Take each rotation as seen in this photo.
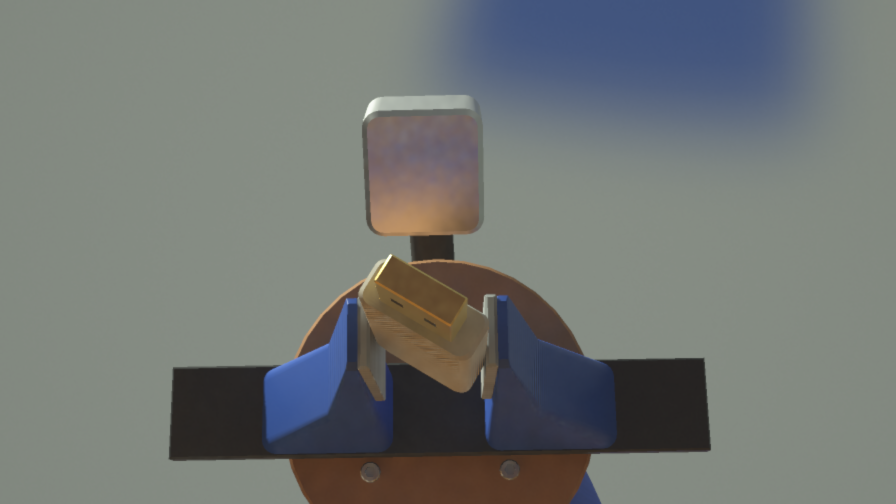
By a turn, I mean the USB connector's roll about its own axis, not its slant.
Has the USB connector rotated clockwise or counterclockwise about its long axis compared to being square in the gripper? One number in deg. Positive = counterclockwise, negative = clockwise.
-32

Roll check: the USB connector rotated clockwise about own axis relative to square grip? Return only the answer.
yes
